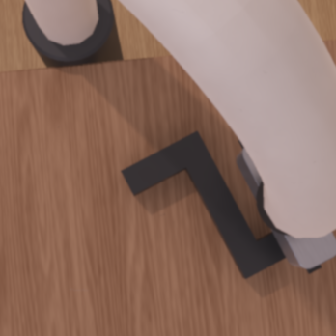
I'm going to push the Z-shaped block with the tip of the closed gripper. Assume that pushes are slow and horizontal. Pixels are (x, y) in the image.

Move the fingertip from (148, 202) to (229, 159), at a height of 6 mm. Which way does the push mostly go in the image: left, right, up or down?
right

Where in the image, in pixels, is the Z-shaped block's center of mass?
(220, 204)

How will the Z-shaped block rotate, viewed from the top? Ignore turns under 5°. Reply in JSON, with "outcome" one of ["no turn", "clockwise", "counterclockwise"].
{"outcome": "clockwise"}
